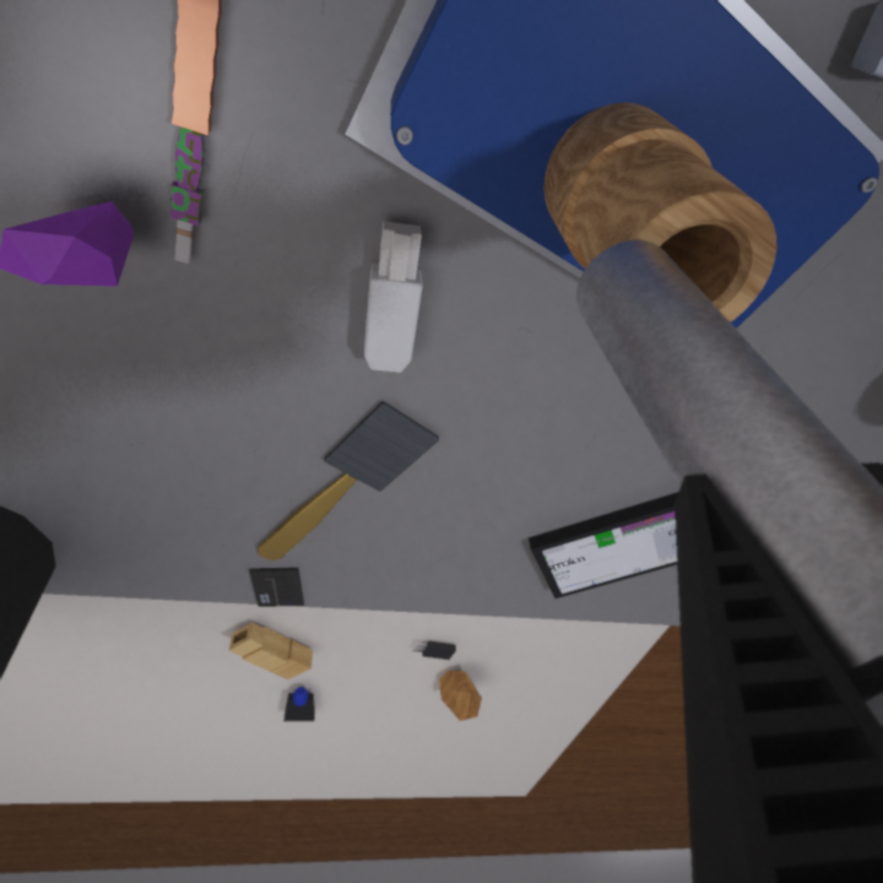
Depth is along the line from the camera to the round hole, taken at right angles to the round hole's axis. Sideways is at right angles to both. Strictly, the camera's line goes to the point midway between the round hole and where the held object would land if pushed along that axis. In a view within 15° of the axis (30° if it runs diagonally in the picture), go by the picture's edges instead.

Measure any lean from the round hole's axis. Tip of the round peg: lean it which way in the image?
Right

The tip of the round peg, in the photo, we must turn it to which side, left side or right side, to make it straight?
right

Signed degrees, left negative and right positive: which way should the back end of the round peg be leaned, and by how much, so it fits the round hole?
-2°

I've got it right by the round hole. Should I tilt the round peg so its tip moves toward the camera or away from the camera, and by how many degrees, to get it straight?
Tip away from the camera, 2°

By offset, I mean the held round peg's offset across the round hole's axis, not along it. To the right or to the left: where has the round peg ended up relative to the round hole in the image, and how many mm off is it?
To the left, 11.3 mm
